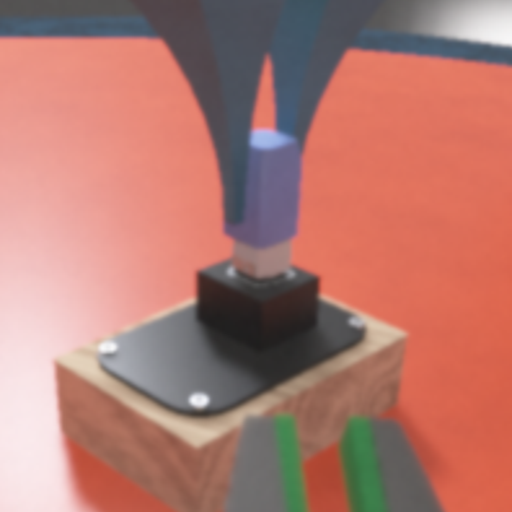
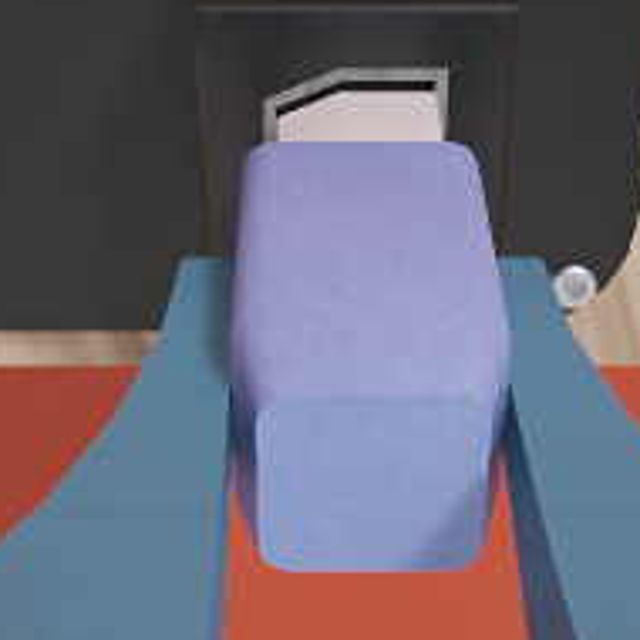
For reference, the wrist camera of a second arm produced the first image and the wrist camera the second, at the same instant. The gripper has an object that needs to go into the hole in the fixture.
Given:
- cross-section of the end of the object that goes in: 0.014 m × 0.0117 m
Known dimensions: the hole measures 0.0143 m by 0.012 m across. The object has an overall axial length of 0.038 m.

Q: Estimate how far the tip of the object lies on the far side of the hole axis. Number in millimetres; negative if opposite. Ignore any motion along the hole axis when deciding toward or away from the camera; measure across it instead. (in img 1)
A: +0.1
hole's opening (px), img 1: [258, 272]
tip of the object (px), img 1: [258, 267]
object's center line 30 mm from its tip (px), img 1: [263, 166]
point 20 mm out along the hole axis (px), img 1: [261, 205]
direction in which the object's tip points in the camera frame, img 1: [-0.04, 0.79, 0.61]
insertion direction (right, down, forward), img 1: [-0.04, 0.80, 0.60]
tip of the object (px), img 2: [354, 173]
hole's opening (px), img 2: [354, 165]
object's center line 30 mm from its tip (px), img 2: [367, 405]
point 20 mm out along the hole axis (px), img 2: [362, 304]
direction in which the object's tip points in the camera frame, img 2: [0.00, -0.54, 0.84]
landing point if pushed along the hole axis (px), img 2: [354, 164]
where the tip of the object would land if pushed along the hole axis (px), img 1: [258, 271]

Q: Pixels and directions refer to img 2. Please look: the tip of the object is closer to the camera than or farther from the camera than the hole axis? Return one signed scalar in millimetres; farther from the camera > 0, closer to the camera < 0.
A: -0.1
